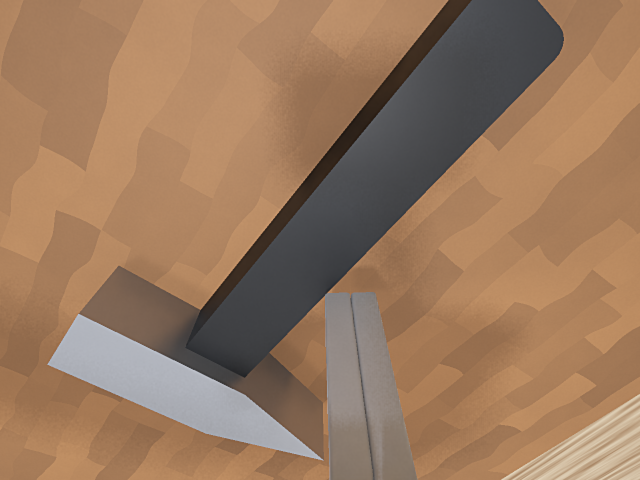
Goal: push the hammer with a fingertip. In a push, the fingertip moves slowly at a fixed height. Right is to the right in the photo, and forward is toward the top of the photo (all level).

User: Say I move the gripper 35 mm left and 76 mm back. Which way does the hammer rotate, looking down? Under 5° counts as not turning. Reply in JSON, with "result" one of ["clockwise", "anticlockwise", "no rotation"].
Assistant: {"result": "clockwise"}

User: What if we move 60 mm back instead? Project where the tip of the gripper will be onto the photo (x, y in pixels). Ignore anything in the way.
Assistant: [344, 422]

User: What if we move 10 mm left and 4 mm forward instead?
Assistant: [321, 306]

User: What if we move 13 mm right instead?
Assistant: [386, 315]
